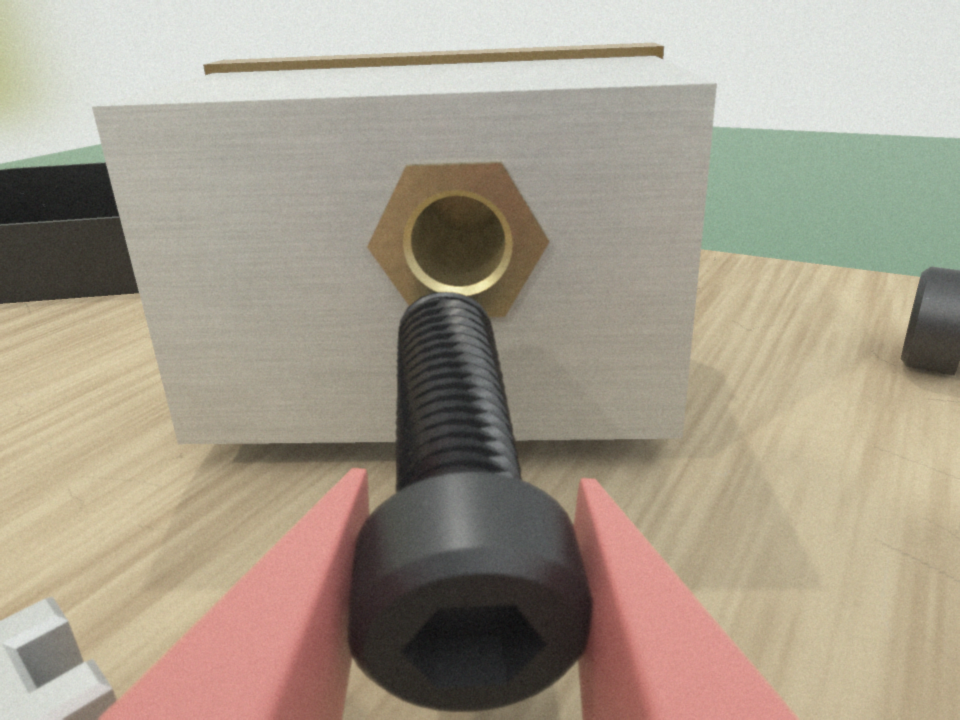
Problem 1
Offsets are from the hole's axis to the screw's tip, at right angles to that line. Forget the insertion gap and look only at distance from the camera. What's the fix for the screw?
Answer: Move it toward the camera.

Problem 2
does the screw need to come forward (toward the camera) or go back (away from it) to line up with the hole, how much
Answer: forward, 15.1 mm

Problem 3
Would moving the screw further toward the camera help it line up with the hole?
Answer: Yes

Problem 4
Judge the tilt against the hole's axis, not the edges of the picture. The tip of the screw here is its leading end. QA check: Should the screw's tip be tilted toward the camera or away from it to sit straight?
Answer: The tip should be tilted 5° away from the camera.

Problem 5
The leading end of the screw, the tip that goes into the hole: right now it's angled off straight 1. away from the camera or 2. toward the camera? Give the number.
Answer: 2

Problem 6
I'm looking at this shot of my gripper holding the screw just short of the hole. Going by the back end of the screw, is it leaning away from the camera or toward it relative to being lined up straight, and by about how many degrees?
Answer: Away from the camera, 5°

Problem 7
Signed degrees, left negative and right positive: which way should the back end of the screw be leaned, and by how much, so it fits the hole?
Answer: -8°

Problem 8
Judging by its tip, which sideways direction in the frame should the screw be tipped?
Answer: Right

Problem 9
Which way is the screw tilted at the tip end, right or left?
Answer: Left
